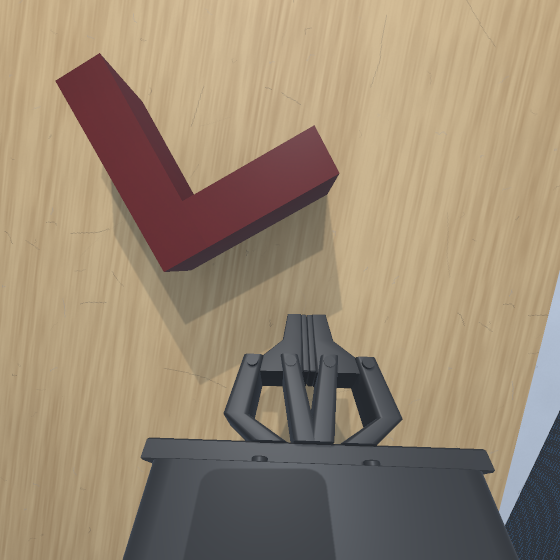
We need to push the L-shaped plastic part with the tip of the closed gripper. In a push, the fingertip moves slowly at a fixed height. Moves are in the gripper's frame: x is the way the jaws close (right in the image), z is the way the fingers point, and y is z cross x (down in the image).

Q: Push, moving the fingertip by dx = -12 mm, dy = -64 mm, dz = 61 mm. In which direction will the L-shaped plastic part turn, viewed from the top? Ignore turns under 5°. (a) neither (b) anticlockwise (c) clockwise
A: b

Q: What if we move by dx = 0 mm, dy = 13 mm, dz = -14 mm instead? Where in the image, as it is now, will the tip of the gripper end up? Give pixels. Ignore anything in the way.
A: [304, 363]

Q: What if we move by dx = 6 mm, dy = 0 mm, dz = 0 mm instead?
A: [317, 324]
